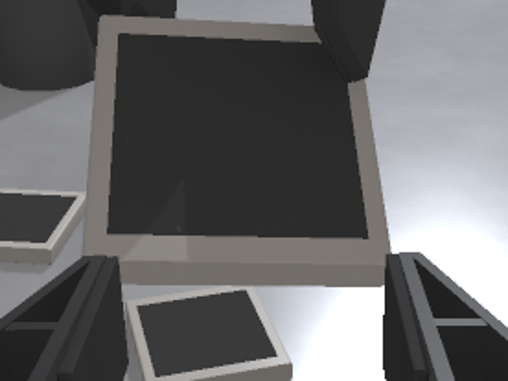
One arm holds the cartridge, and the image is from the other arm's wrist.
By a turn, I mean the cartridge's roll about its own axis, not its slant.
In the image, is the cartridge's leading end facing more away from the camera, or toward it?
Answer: Toward
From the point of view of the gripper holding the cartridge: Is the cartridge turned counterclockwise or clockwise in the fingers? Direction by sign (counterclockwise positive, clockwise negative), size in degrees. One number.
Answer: 31
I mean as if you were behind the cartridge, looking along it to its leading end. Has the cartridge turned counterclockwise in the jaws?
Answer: Yes
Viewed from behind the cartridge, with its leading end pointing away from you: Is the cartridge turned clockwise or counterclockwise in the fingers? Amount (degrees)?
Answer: Counterclockwise, 31 degrees
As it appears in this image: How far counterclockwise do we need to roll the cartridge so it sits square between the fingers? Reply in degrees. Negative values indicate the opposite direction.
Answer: 31
